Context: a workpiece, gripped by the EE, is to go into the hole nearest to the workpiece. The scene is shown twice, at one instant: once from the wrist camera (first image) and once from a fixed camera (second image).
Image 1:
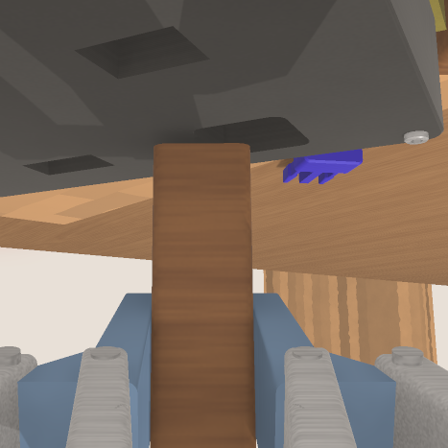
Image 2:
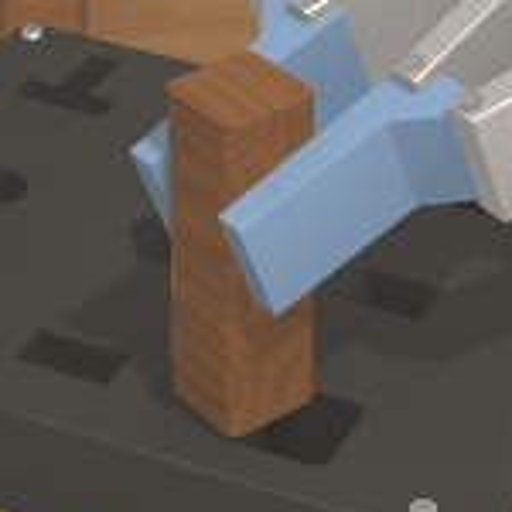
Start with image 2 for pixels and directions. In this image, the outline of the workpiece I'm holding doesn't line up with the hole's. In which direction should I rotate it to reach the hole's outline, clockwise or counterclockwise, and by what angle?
Counterclockwise, 26°.

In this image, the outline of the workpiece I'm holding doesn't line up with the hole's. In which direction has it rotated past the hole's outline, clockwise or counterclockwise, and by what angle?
Clockwise, 26°.

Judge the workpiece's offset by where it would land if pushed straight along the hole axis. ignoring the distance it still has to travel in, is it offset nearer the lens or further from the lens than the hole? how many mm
further from the lens, 6 mm

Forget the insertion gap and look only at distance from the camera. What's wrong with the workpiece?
Too far from the camera.

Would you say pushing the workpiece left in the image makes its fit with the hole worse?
Yes

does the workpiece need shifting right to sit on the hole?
yes

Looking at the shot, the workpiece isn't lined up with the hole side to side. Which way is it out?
Left
